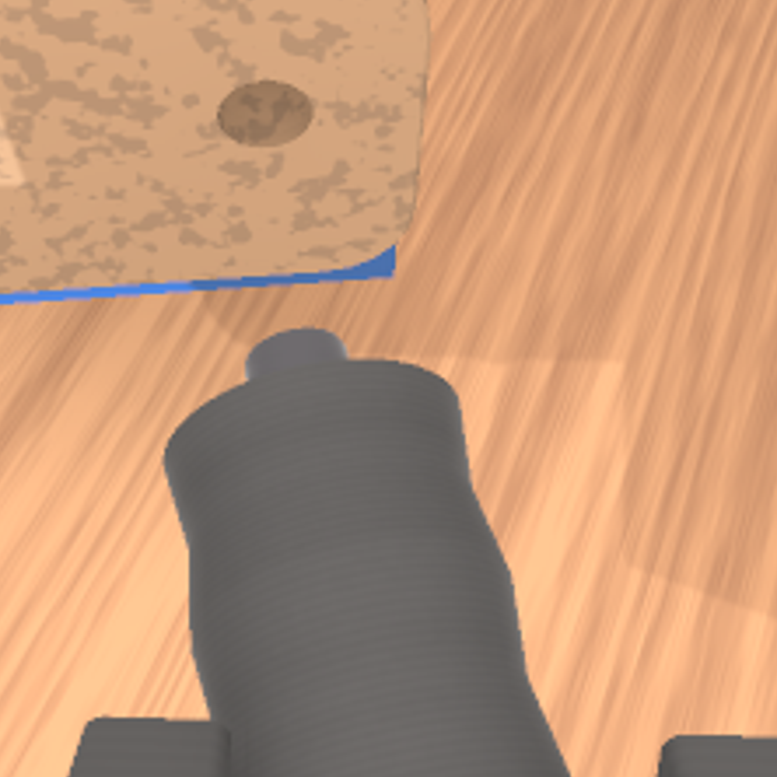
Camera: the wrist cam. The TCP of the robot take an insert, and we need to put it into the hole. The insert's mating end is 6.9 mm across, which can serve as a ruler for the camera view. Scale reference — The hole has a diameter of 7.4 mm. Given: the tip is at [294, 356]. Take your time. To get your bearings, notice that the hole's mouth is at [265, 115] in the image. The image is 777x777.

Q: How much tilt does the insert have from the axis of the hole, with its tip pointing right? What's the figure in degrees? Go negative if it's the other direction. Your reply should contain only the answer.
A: -7
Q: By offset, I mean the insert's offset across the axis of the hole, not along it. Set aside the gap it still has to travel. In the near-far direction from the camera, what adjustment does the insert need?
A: Move it farther from the camera.
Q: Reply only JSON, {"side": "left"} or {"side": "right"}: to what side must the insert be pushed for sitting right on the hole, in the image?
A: {"side": "left"}
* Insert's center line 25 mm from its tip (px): [378, 730]
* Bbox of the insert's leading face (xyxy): [243, 326, 345, 384]
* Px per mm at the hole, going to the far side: 9.1
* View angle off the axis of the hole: 47°
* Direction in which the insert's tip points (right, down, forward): [-0.20, -0.83, 0.53]
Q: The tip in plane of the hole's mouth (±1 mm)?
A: No
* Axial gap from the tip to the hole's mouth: 22.8 mm
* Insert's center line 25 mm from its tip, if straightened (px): [326, 738]
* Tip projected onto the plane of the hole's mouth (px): [273, 103]
